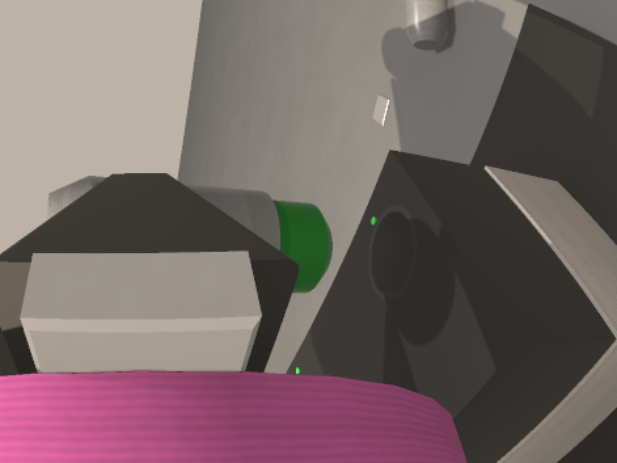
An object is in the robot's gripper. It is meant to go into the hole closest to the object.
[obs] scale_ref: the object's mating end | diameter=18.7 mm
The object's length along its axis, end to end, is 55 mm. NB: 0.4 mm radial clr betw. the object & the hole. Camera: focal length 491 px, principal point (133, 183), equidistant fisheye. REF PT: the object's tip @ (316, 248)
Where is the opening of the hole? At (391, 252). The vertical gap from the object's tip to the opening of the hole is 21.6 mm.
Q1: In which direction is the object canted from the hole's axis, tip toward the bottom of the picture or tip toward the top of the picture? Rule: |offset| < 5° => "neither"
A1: neither
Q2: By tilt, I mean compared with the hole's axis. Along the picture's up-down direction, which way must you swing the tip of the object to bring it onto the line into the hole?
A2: Downward
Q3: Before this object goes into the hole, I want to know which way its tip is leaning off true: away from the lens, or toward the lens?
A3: Away from the lens
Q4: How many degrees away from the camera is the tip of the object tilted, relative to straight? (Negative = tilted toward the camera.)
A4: 8.2°
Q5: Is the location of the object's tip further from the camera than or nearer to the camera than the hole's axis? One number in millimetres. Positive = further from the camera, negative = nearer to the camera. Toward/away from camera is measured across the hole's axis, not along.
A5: -5
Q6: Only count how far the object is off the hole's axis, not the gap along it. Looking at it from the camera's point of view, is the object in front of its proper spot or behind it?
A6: front
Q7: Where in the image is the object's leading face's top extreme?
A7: (318, 217)
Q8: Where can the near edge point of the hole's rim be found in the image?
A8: (413, 254)
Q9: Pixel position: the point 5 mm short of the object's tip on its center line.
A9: (295, 247)
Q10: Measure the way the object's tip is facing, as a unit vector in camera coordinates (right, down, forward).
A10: [0.98, 0.08, 0.15]
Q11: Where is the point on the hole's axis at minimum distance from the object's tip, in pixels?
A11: (308, 244)
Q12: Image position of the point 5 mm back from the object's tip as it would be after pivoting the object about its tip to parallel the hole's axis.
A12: (294, 246)
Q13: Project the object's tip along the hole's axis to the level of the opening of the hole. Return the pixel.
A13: (401, 256)
